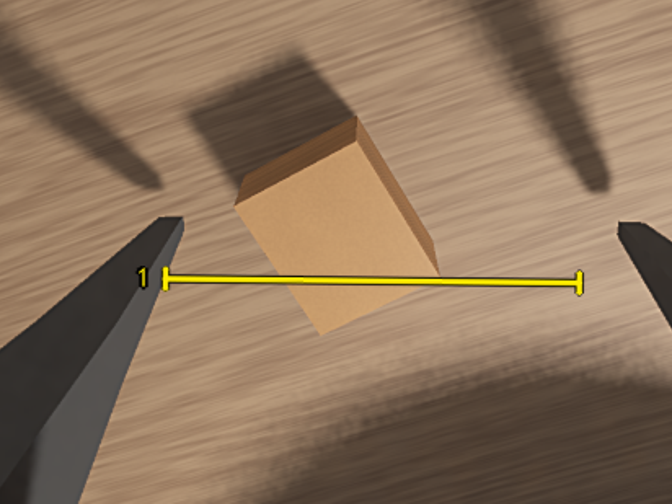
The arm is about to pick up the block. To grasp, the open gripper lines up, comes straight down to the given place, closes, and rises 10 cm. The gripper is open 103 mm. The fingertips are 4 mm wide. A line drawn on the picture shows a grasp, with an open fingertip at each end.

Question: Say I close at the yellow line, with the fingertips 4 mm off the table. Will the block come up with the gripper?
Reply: No.
